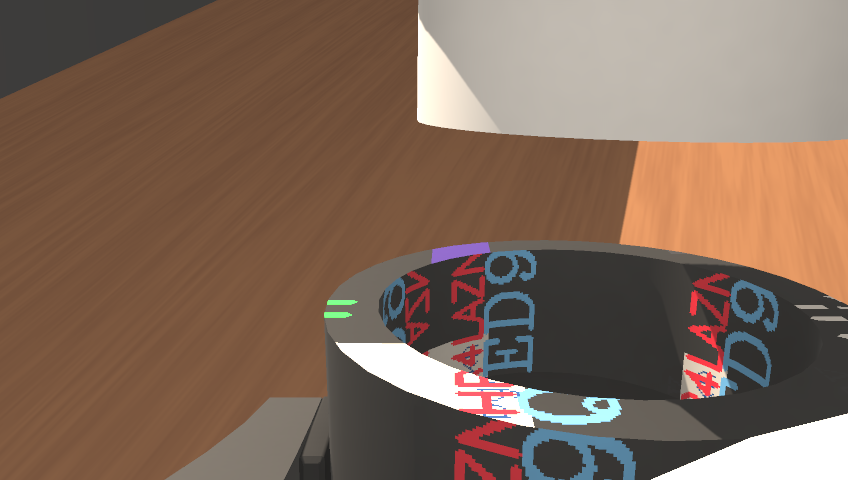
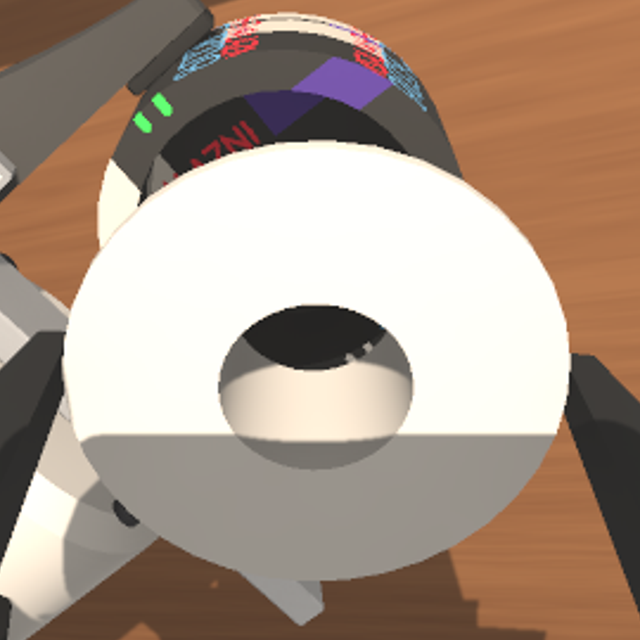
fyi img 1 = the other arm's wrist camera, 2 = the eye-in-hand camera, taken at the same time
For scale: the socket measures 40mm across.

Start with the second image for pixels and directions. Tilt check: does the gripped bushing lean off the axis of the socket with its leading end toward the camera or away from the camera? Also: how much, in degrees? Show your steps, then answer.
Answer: Leading end at (313, 299)
20 mm back along its center line: (315, 386)
If it were straight, that would be at (314, 384)
The difference has a component of 2.6 px away from the camera
At about 8.25 px/mm, that's 2.6 / 8.25 = 0.3 mm
Its tail end leans asin(0.3 / 20) = 1° that way, so its leading end points toward the camera
Final answer: toward, 1°
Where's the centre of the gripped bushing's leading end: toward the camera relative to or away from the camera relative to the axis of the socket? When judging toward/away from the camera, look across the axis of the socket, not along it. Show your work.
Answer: The second image: leading end at (313, 299), socket at (283, 238)
The first image: leading end at (620, 122), socket at (583, 301)
Let g be the gap along the axis, d the offset away from the second image's camera, and s the offset to the right in the second image
s ≈ 3.9 mm
In the second image it looks 7.2 mm out along the axis: 0.39 g + 0.92 d - 0.03 s = 7.2
In the first image it looks 17.1 mm out along the axis: 0.95 g - 0.14 d + 0.29 s = 17.1
Solving: g = 16.9 mm, d = 0.8 mm
Final answer: away
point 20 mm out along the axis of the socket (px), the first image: (595, 91)
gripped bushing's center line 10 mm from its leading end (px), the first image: (629, 11)
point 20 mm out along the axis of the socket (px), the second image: (280, 303)
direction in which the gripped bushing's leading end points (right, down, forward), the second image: [0.00, -0.50, 0.86]
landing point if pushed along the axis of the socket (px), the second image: (312, 243)
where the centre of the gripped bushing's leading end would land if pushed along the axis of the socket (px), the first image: (608, 293)
